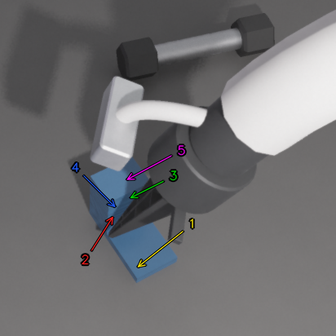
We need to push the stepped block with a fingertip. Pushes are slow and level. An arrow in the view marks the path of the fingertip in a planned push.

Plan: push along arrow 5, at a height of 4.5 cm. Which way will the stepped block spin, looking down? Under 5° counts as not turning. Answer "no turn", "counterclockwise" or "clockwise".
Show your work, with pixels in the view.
The push goes from (171, 155) to (127, 179).
In the view, it goes mostly left.
The center of mass is at (123, 207). Projected to the push's height, it's at (124, 197).
The push's line passes above the center of mass.
Pushing left, above the center of mass, turns it counterclockwise.
Answer: counterclockwise
